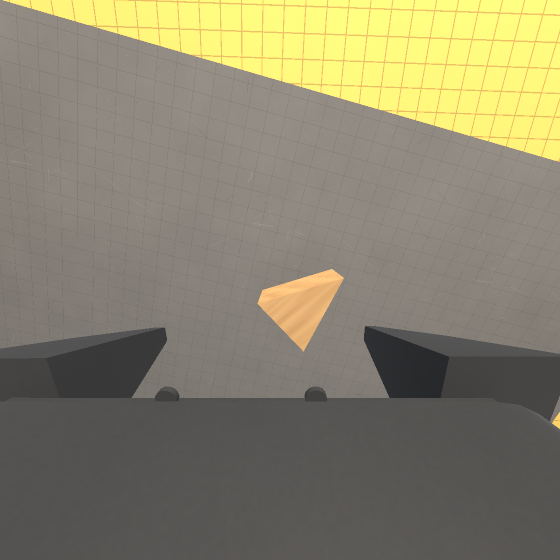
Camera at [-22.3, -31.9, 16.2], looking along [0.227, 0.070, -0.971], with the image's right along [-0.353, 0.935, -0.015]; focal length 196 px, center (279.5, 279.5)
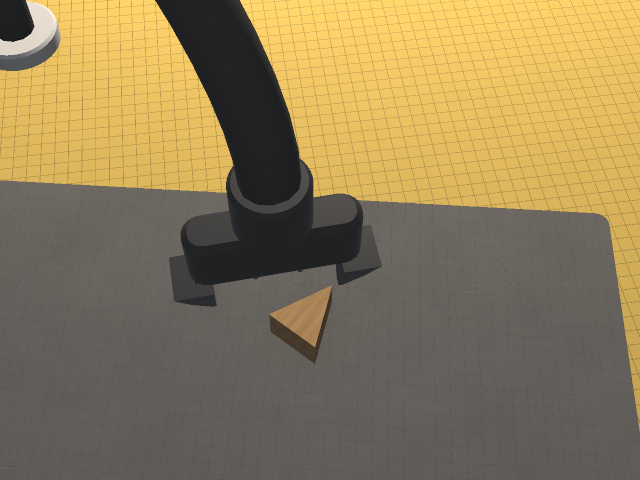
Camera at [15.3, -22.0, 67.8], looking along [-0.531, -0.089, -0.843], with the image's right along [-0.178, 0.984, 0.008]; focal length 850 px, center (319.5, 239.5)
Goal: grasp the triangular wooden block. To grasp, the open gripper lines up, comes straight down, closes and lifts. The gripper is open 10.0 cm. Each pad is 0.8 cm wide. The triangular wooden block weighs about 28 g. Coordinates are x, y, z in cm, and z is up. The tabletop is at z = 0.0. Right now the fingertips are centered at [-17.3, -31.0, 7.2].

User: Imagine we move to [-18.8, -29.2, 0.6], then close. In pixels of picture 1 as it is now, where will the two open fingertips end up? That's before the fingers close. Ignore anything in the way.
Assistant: [238, 284] and [359, 283]

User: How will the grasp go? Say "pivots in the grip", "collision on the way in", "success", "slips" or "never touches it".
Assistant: success
